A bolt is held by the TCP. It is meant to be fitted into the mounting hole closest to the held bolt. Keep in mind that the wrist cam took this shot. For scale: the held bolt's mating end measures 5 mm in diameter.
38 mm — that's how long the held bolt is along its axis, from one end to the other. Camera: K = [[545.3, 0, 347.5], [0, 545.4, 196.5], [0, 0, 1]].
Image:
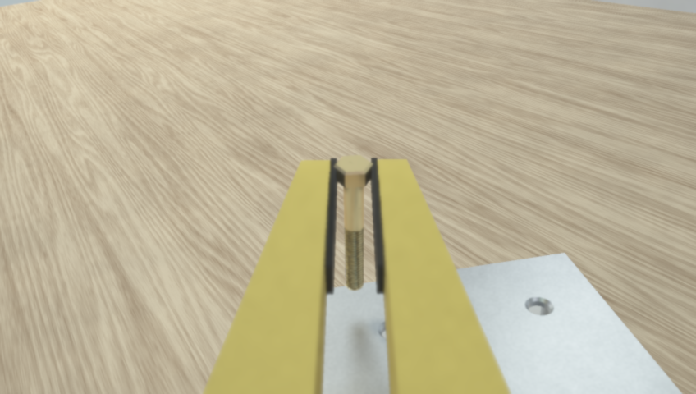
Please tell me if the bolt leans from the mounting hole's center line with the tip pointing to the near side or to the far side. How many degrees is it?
far side, 6°
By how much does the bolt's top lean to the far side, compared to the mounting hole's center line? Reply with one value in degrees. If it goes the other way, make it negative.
-6
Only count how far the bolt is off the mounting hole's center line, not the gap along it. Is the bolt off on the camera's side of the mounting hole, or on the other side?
the other side
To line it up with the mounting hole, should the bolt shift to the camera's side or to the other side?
the camera's side
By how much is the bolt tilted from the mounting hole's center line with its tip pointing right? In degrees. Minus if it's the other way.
-4
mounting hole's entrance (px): [392, 329]
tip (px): [354, 284]
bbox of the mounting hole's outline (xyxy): [381, 321, 402, 337]
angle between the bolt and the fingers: 90°
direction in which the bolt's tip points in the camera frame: [0.01, 0.81, 0.58]
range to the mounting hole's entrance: 14.6 cm
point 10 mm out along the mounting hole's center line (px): [390, 299]
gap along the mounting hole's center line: 7.9 mm
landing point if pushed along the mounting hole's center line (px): [356, 307]
